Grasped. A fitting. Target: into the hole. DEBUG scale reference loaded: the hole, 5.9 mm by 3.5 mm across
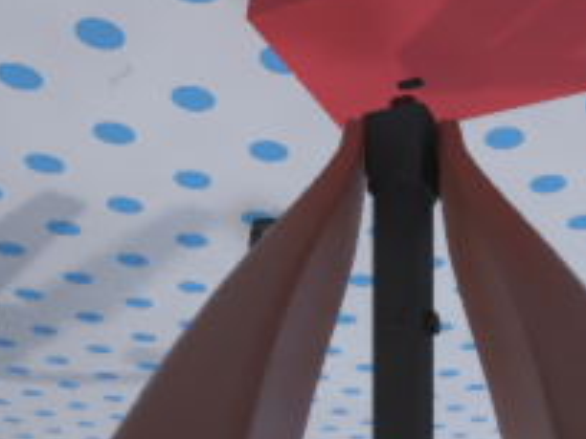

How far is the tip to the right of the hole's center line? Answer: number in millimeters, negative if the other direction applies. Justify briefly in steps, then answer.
Tip at [402, 100], hole at [410, 84]
Gap along the axis ≈ 7.9 mm
Pushed straight in, it lands at [402, 70]
Its miss has a component of 7.3 px to the left
Scale that way ≈ 4.7 px/mm
Offset = 7.3 / 4.7 = 1.6 mm
Final answer: -1.6

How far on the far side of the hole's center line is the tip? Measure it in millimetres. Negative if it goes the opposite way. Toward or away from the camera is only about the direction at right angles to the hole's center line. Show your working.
Tip at [402, 100], hole at [410, 84]
Gap along the axis ≈ 7.9 mm
Pushed straight in, it lands at [402, 70]
Its miss has a component of 14.2 px nearer to the camera
Scale that way ≈ 2.89 px/mm
Offset = 14.2 / 2.89 = 4.9 mm
Final answer: -4.9
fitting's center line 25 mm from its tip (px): [403, 209]
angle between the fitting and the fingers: 39°
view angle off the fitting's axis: 54°
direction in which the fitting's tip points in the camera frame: [0.00, -0.81, 0.59]
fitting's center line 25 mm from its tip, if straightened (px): [403, 209]
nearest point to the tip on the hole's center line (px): [410, 114]
